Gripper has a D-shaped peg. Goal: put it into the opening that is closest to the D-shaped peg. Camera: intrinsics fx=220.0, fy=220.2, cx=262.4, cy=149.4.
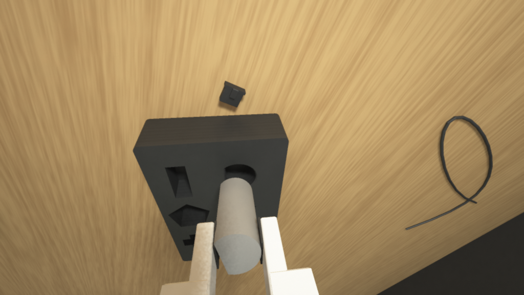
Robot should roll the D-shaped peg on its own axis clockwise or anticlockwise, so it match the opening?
clockwise

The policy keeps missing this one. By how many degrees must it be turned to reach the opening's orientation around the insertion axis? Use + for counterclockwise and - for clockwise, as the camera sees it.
-15.2°

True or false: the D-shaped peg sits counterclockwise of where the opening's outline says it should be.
True.

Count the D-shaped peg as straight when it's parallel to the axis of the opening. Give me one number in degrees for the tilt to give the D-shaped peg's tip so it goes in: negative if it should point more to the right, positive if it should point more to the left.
+1.7°

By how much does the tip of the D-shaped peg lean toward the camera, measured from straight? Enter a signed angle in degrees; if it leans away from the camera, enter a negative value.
-20.7°

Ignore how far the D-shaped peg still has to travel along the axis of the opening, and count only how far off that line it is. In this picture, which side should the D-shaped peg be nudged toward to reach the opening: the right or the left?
It should be nudged toward the right.

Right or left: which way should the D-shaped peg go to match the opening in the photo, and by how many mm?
Right, 3.0 mm
